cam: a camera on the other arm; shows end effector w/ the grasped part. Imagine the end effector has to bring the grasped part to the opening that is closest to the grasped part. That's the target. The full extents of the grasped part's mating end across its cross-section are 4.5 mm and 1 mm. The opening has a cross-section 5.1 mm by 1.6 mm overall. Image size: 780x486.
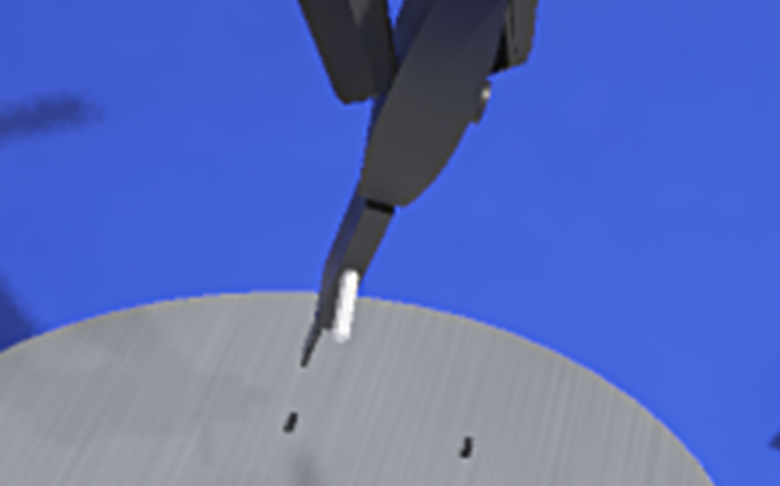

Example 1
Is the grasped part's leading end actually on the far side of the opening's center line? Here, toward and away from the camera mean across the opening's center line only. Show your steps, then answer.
Lower end at (303, 357), opening at (291, 422)
Gap along the axis ≈ 8.9 mm
Pushed straight in, it lands at (302, 408)
Its miss has a component of 14.1 px to the far side
Scale that way ≈ 4.02 px/mm
Offset = 14.1 / 4.02 = 3.5 mm
Final answer: Yes

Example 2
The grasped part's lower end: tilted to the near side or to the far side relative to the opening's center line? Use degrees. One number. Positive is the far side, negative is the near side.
22

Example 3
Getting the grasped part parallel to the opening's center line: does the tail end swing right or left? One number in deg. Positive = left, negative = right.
14
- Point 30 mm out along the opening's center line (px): (295, 234)
